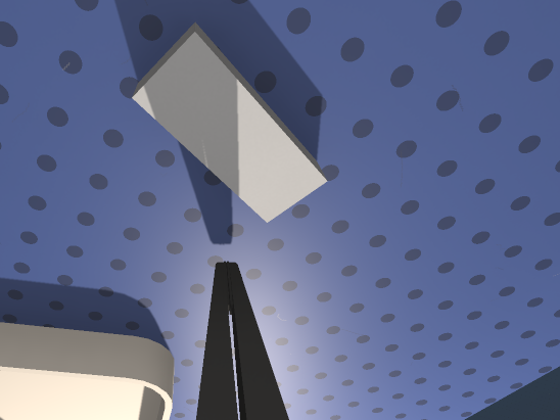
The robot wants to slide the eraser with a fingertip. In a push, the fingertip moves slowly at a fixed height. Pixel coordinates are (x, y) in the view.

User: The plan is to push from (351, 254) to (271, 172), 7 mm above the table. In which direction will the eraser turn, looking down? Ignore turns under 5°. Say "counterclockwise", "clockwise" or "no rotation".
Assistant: no rotation
